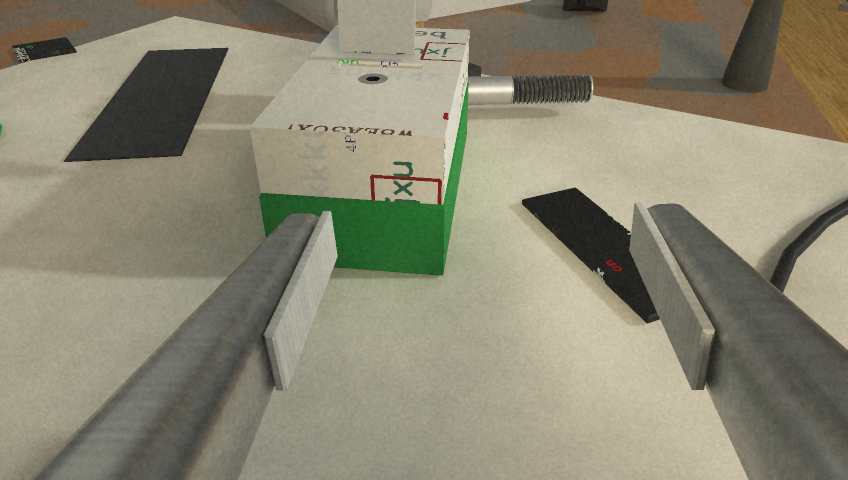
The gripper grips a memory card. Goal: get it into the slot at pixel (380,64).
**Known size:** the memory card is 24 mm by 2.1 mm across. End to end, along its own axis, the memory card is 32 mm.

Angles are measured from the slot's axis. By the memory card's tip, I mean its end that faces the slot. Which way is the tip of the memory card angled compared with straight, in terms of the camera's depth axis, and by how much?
Toward the camera, 6°
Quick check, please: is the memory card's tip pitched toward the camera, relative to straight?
Yes
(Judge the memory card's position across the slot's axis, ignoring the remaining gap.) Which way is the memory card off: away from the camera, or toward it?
away
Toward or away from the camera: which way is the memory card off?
Away from the camera
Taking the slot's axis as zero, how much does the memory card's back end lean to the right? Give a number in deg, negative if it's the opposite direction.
1
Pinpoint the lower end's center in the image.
(377, 53)
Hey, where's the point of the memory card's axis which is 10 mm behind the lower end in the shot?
(376, 20)
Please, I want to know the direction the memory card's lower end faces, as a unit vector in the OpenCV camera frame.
[-0.01, 0.88, 0.47]
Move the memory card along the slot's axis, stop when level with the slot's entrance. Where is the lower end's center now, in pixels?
(377, 59)
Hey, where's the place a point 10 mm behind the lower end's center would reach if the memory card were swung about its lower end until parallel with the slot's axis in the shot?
(376, 21)
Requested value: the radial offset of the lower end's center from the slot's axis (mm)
5.0 mm
